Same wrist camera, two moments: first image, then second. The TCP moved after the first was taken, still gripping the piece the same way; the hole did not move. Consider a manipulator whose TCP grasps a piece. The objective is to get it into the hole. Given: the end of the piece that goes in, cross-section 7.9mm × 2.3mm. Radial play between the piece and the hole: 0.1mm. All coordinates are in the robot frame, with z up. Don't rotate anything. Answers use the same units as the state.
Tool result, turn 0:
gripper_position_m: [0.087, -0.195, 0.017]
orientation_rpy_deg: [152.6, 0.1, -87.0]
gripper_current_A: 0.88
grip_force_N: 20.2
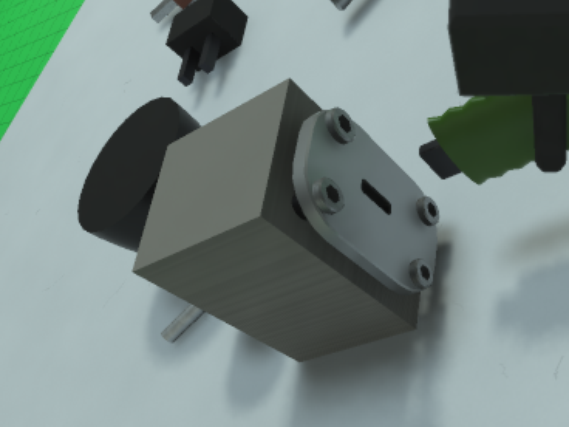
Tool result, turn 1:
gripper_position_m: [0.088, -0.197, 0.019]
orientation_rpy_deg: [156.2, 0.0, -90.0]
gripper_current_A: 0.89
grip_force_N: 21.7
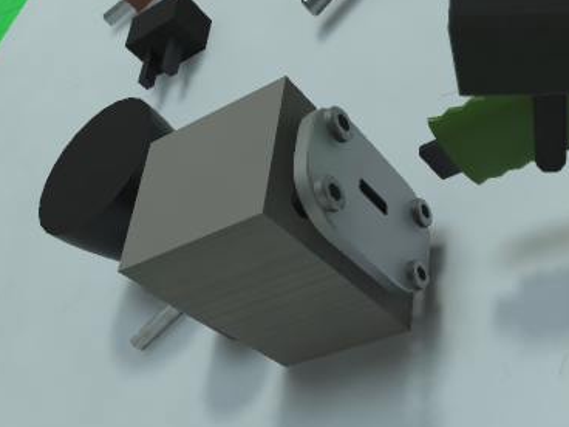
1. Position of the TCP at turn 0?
[0.087, -0.195, 0.017]
